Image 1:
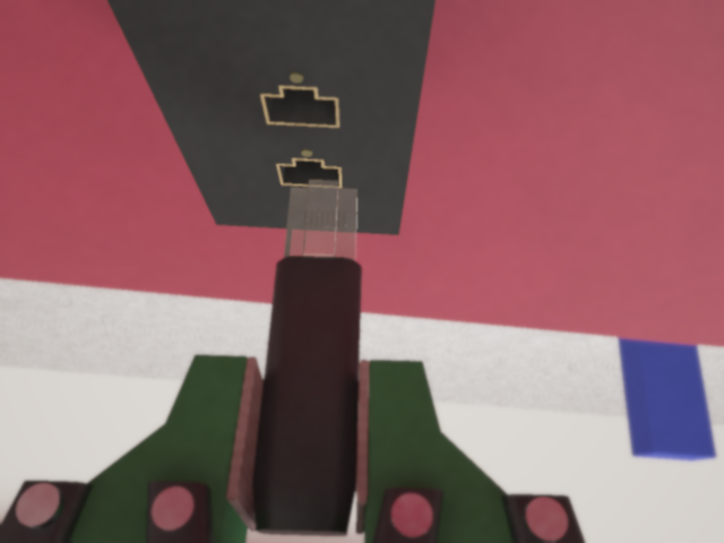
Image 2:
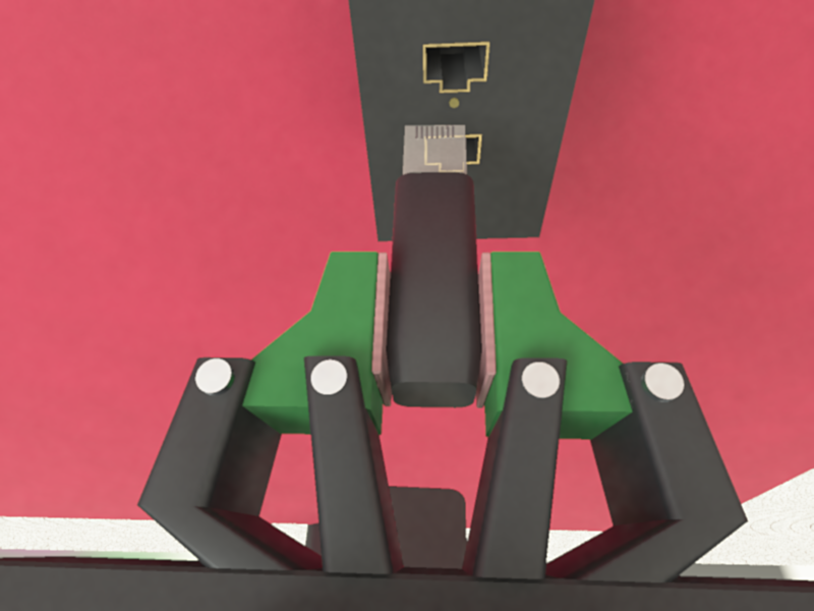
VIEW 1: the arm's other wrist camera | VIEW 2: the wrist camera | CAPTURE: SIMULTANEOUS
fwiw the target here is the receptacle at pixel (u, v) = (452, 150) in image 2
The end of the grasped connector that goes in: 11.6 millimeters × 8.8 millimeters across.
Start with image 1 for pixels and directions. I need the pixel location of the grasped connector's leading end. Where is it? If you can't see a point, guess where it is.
[325, 198]
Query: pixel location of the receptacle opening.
[301, 111]
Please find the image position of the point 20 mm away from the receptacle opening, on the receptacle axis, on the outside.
[288, 215]
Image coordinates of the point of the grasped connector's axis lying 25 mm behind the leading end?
[316, 327]
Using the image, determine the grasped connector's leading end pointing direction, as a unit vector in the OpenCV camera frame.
[0.02, -0.88, 0.47]
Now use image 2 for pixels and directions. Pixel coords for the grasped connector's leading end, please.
[434, 138]
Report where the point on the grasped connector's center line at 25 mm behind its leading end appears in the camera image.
[434, 234]
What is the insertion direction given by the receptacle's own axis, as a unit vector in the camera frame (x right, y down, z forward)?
[0.00, -0.79, 0.61]
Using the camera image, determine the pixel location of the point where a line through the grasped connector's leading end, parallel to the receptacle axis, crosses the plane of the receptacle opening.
[433, 108]
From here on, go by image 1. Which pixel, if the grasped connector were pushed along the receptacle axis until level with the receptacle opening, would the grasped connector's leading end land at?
[329, 149]
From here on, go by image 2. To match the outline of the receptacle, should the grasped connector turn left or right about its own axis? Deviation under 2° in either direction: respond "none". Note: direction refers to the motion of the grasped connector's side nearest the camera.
none
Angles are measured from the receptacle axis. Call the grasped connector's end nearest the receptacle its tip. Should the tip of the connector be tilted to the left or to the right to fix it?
The tip should be tilted to the left.
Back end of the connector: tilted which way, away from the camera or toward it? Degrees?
Away from the camera, 5.2°
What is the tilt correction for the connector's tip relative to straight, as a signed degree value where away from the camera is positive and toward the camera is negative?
+5.2°
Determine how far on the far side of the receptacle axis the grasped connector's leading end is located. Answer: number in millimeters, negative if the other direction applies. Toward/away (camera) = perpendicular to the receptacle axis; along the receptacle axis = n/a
-11
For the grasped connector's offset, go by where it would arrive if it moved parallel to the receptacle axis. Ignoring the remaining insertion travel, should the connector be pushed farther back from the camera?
Yes.
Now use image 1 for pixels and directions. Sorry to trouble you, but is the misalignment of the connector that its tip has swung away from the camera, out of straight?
Yes
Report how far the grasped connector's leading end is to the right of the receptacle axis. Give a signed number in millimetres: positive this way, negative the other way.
6
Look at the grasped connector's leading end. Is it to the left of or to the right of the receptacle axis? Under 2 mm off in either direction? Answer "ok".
right
